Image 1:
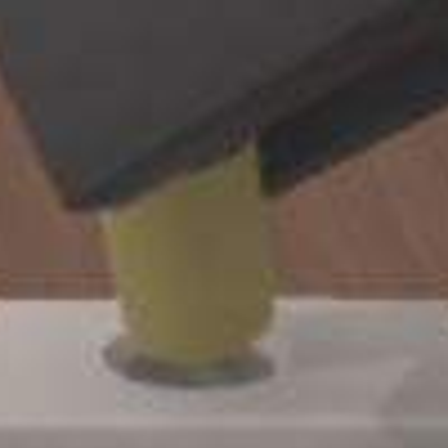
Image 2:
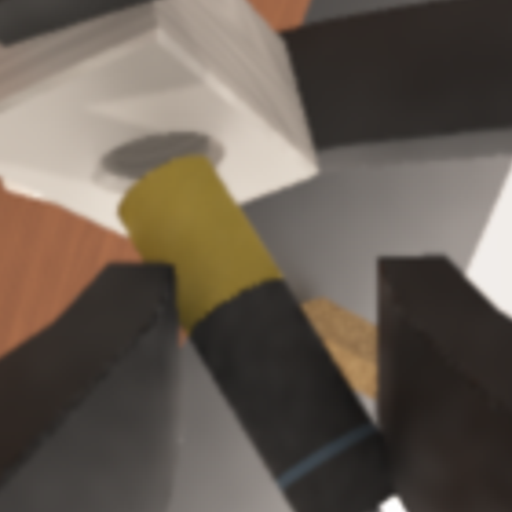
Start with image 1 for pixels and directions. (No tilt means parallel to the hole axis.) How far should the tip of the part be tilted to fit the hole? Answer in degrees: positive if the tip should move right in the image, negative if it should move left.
-7°
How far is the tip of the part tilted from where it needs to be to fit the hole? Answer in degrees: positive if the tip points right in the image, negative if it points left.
+7°
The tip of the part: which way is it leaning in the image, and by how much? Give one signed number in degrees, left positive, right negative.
-7°
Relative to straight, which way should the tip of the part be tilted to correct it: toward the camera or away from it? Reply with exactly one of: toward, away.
toward
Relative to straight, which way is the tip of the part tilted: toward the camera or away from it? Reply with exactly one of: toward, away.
away
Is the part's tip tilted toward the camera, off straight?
No.
